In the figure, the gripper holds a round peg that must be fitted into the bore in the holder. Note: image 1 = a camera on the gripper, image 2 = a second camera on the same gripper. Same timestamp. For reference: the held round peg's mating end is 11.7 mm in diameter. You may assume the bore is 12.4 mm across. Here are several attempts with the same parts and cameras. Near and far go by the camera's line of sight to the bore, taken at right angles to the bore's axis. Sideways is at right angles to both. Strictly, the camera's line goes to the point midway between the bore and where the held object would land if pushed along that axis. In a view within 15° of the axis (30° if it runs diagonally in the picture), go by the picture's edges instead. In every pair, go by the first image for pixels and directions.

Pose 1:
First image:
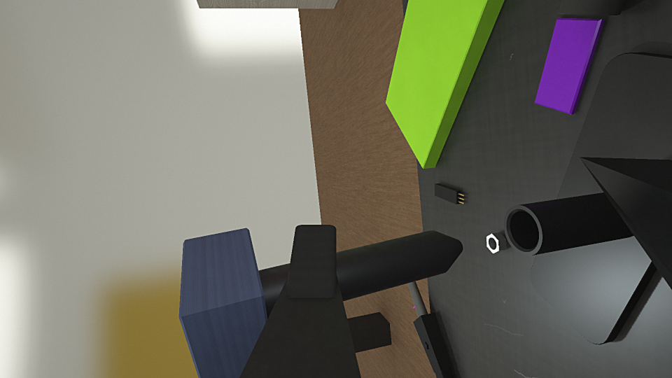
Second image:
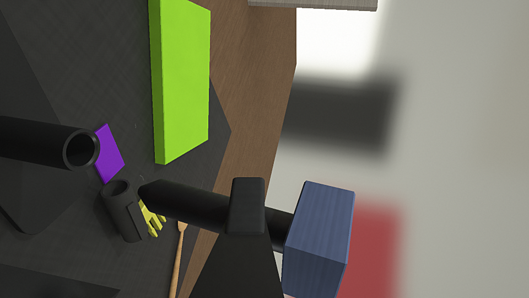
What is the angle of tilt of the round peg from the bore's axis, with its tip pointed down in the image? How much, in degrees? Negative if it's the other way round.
-4

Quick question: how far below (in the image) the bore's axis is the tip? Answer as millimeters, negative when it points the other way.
1.4

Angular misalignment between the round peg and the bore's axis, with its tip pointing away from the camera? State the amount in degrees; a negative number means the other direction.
4

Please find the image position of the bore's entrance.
[521, 230]

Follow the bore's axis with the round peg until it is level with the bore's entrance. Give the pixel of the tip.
[547, 231]

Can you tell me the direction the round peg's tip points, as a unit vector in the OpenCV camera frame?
[0.94, -0.17, 0.29]

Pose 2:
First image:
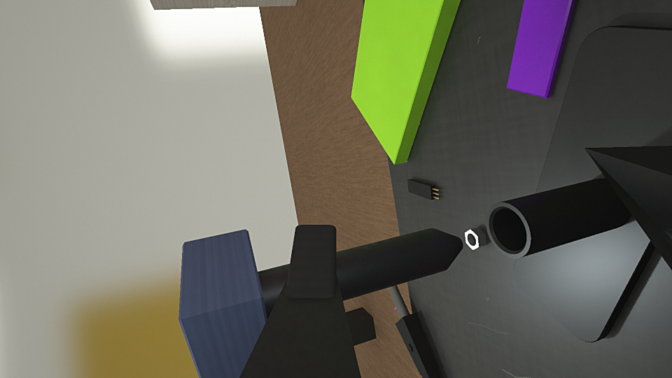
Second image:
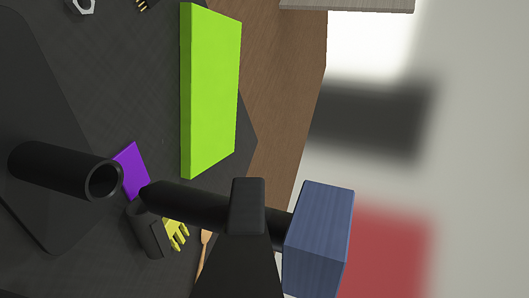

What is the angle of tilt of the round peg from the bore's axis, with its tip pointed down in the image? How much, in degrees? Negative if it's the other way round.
0

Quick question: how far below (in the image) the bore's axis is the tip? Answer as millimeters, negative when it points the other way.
0.0

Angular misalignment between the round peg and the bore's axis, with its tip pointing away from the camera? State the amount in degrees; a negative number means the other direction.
0

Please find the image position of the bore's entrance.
[506, 230]

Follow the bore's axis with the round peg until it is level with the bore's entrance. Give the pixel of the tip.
[506, 230]

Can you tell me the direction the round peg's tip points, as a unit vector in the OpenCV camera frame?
[0.94, -0.18, 0.28]

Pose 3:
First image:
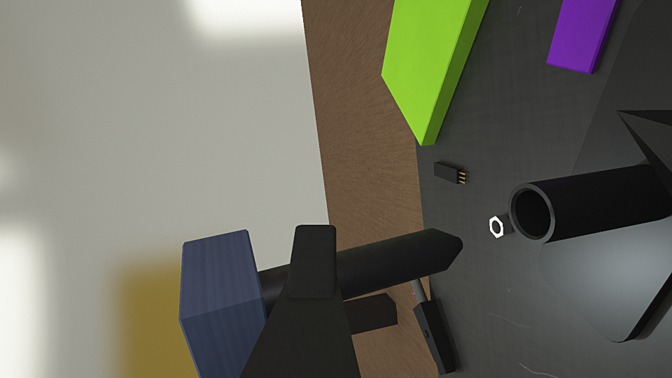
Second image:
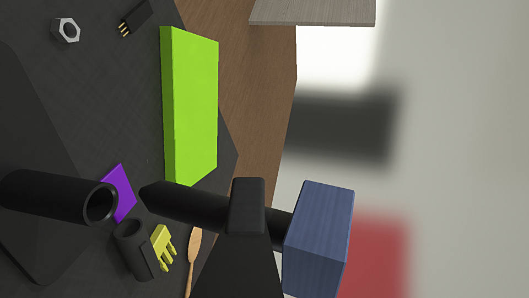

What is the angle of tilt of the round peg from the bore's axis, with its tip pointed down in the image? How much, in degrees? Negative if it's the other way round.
-4

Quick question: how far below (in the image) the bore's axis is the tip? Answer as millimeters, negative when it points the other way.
4.2

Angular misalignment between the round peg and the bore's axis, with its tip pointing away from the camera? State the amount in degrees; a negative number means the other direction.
5

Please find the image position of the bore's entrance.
[529, 213]

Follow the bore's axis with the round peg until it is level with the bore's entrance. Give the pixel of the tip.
[515, 232]

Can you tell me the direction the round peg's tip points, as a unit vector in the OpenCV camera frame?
[0.94, -0.18, 0.28]

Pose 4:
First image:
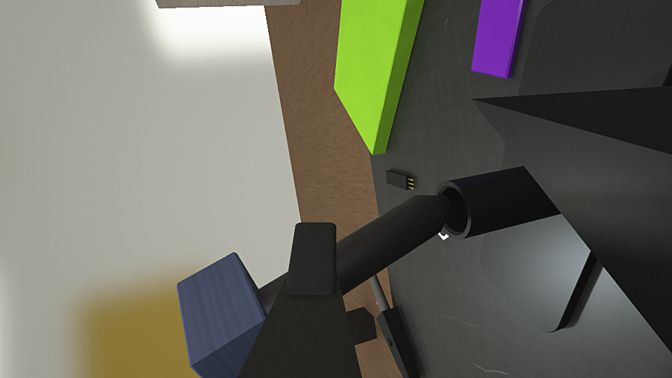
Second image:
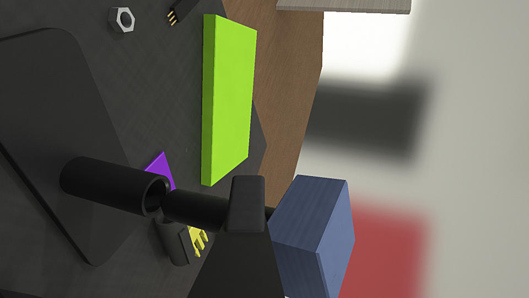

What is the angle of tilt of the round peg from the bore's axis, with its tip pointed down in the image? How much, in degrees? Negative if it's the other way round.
-17

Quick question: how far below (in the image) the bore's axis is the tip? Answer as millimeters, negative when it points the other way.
-2.6

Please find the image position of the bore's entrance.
[451, 210]

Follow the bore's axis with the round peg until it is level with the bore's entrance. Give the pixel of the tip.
[451, 200]

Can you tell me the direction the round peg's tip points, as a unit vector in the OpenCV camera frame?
[0.84, -0.46, 0.27]

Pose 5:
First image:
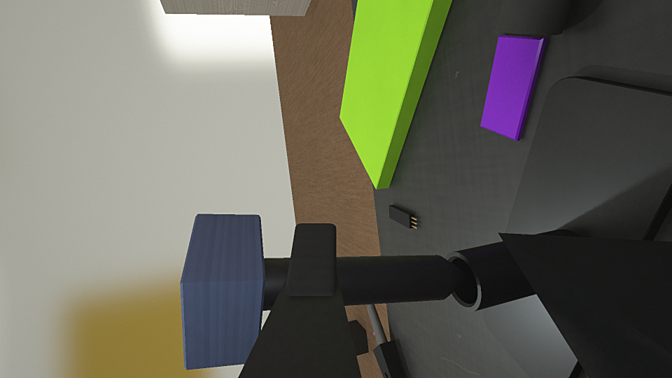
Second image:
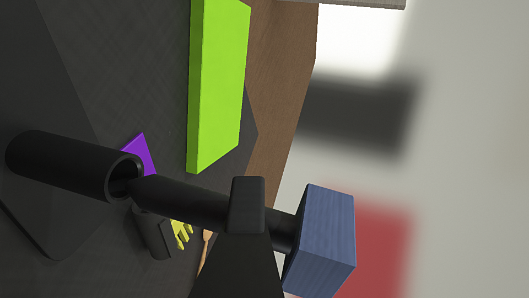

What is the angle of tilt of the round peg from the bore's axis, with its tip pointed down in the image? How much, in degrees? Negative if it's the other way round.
9

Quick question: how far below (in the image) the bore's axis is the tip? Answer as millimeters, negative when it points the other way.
-1.3

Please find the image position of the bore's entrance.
[460, 281]

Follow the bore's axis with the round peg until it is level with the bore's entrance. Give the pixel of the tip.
[462, 275]

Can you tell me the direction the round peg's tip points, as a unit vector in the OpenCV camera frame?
[0.96, 0.04, 0.28]
